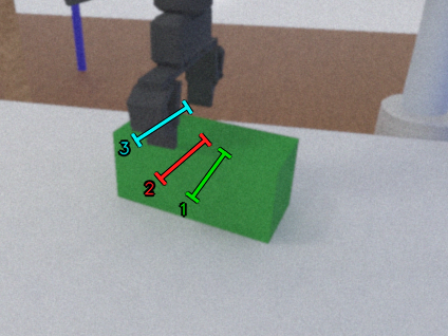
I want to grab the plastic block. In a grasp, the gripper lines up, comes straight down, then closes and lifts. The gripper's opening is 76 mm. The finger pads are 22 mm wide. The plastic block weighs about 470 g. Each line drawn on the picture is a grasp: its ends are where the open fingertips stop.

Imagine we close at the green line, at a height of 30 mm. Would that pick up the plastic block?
Yes.
